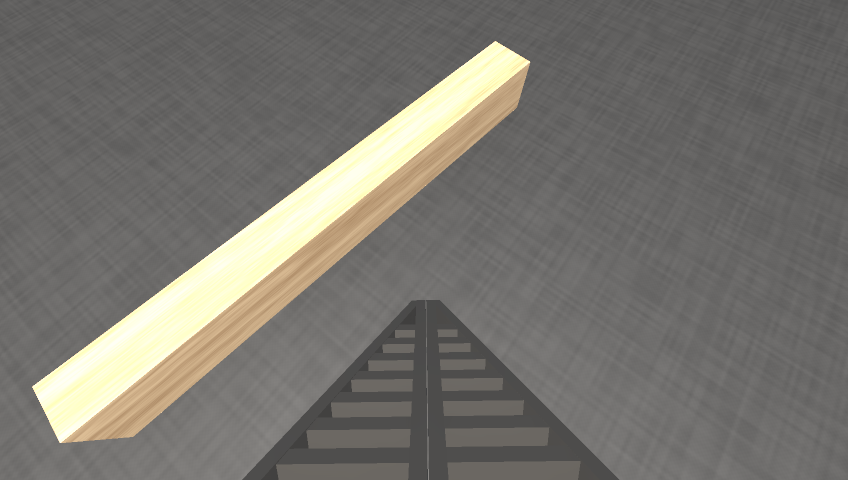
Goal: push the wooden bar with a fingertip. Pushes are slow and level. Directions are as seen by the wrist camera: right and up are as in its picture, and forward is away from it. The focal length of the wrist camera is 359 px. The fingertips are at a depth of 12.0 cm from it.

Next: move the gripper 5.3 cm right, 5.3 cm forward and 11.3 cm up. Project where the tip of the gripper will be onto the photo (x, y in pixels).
[534, 58]

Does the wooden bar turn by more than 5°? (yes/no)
no
